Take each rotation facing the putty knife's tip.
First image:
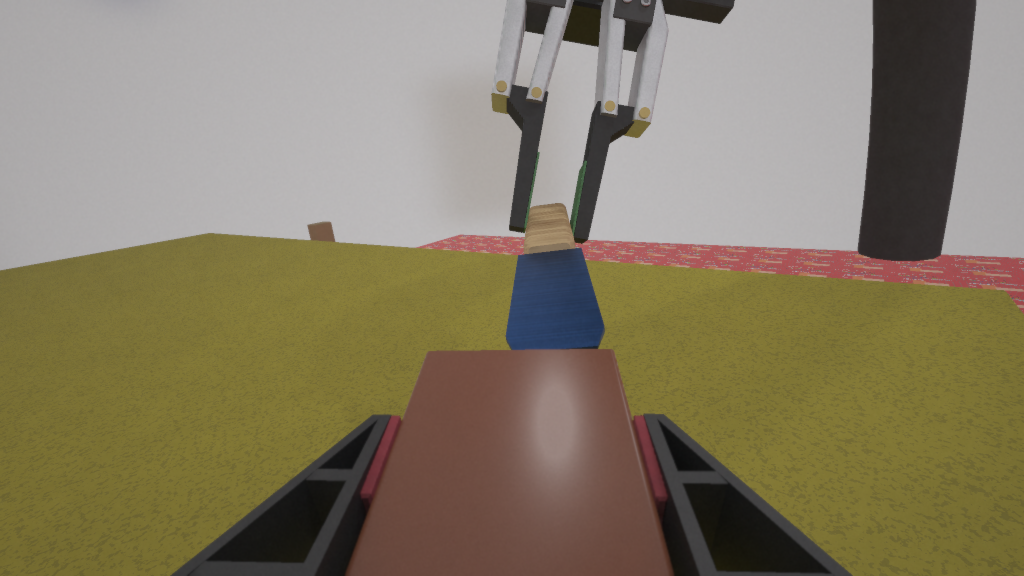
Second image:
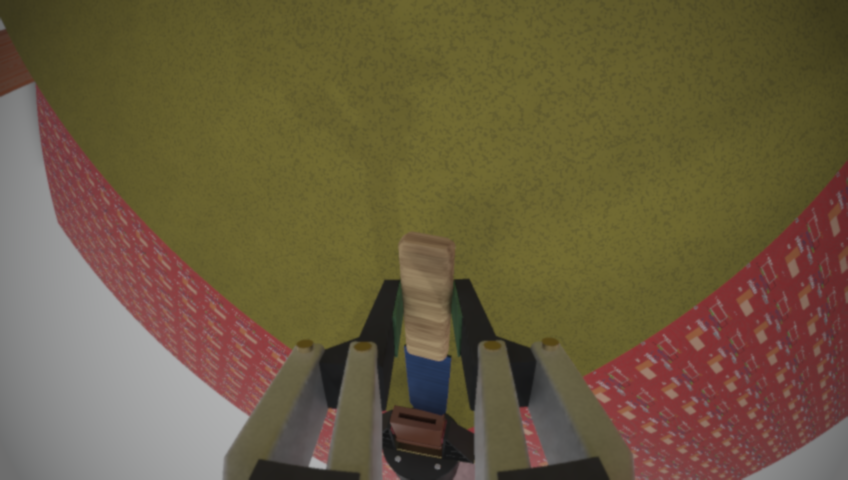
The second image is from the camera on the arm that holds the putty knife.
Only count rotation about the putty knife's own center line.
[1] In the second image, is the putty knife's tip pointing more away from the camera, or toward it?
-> away
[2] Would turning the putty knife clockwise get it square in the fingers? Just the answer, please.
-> yes
